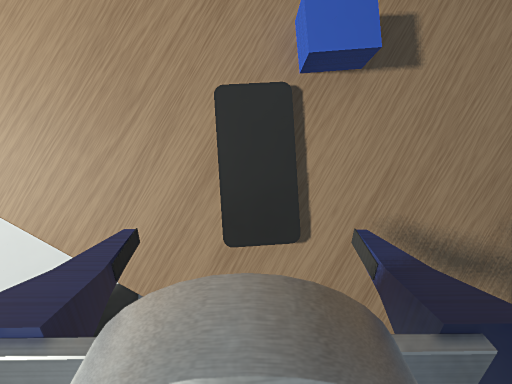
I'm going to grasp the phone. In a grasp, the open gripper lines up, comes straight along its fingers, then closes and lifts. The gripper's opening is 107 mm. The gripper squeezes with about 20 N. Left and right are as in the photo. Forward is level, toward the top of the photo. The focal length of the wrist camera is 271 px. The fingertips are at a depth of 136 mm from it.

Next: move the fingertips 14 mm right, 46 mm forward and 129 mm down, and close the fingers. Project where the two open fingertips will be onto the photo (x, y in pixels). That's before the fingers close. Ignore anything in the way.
(206, 166) and (315, 167)

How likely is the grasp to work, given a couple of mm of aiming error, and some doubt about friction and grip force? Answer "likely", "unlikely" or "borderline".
likely

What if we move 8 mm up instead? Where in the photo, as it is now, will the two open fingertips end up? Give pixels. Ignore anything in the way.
(132, 238) and (358, 238)

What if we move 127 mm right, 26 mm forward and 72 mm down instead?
(341, 185) and (475, 186)

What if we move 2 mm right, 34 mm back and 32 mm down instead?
(163, 282) and (335, 281)

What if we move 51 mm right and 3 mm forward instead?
(242, 229) and (451, 229)

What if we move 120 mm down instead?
(190, 214) and (303, 214)

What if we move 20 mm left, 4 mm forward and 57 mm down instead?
(142, 216) and (293, 217)

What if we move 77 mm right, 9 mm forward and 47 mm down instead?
(282, 209) and (437, 210)

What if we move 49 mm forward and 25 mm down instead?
(155, 144) and (336, 146)
